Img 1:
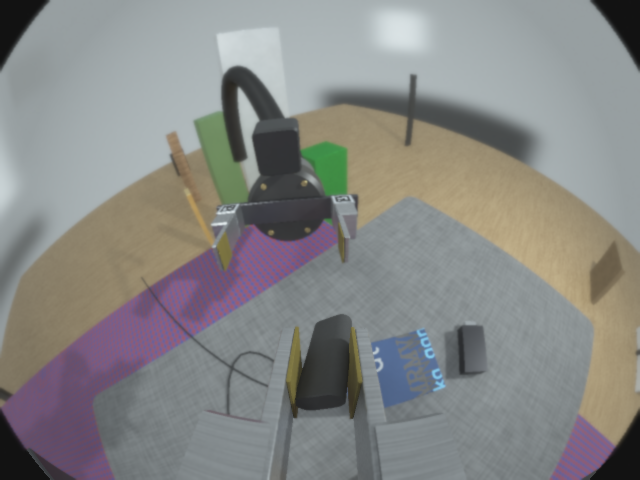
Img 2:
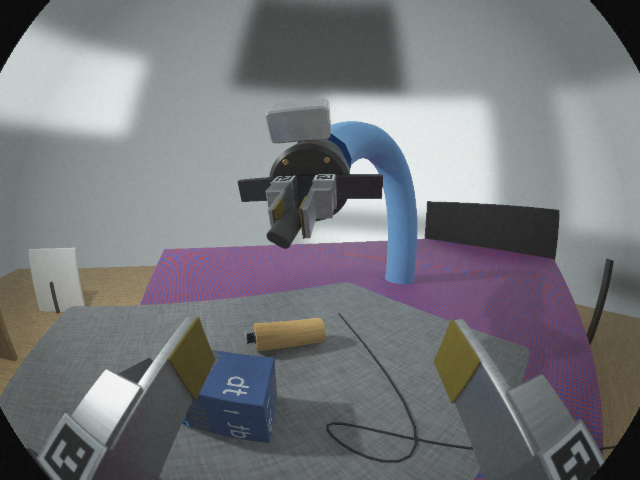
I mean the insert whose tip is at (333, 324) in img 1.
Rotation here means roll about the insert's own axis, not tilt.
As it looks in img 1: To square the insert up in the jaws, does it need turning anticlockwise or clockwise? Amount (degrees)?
clockwise, 29 degrees
